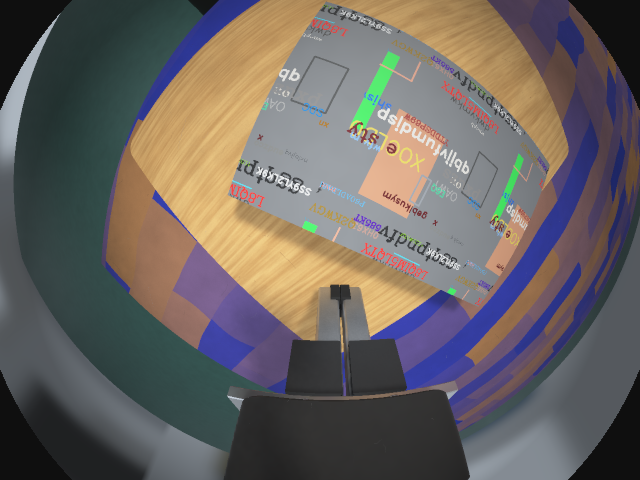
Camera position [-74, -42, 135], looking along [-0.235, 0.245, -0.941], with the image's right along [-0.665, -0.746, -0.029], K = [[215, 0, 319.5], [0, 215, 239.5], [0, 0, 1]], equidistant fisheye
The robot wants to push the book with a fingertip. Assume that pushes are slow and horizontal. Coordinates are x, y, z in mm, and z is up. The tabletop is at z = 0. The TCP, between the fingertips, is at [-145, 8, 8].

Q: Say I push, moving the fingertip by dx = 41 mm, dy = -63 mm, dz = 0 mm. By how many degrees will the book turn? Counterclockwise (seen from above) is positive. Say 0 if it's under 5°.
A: -10
